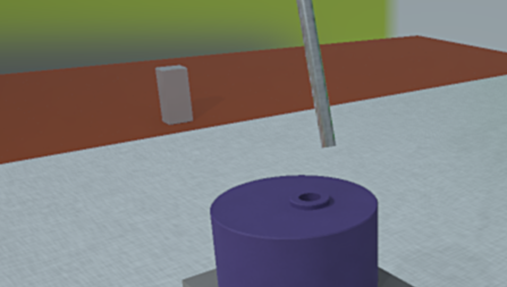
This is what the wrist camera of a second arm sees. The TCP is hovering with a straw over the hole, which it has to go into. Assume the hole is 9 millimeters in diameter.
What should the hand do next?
Swing the straw's back end 8 degrees right and 13 degrees to the near side, pivoting on its leading end. Move the straw 7.9 mm left and 10.9 mm to the far side. Then slide it straight in.
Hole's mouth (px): x=309, y=197
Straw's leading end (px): x=328, y=146
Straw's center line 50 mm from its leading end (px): x=305, y=7
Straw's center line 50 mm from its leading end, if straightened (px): x=325, y=6
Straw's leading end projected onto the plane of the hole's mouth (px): x=330, y=206
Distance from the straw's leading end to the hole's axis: 13.5 mm
